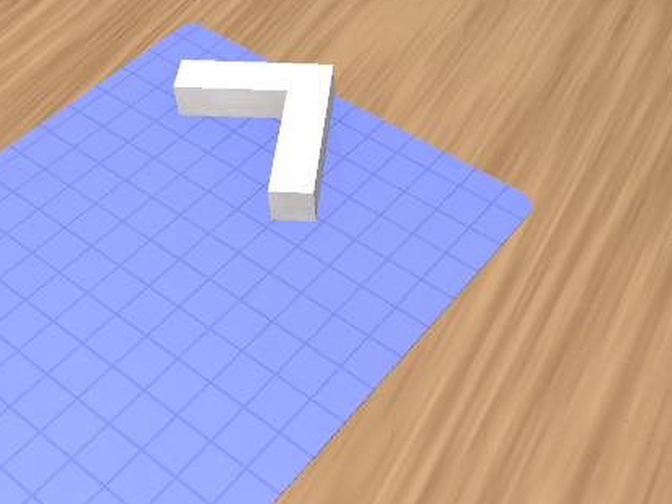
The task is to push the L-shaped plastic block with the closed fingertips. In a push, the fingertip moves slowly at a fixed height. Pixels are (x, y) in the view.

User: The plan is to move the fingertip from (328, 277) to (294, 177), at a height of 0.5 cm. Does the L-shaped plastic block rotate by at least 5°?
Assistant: No.
